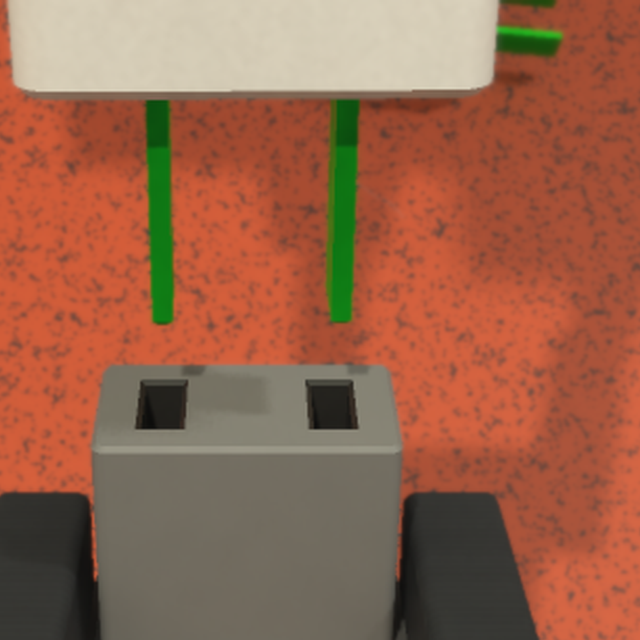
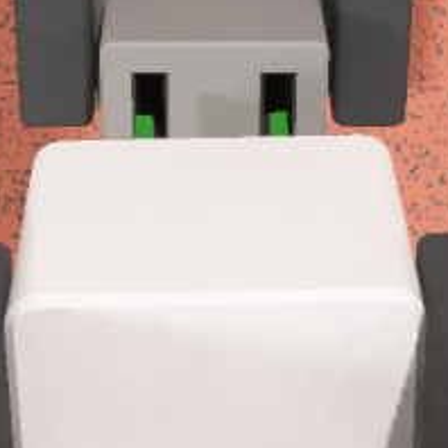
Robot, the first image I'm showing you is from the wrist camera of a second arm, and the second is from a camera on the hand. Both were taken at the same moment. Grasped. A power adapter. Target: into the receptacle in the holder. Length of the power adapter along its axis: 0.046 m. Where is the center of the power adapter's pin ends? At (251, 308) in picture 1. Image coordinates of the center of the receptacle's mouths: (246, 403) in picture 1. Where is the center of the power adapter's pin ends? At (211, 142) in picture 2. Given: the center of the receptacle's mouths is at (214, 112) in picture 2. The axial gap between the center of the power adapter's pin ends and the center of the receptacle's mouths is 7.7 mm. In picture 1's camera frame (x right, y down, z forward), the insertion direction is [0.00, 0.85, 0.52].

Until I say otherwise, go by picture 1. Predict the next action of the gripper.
It's lined up and straight, so push it straight in.
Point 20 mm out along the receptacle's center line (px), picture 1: (246, 143)
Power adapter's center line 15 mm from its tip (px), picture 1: (251, 104)
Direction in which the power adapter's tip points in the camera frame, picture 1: [0.00, 0.85, 0.52]
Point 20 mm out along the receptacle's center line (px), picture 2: (216, 200)
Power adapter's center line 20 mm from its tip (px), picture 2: (213, 238)
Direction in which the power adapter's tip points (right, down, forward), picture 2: [0.00, -0.46, 0.89]
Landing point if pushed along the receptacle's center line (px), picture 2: (210, 110)
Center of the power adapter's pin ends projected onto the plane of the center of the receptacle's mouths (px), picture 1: (250, 404)
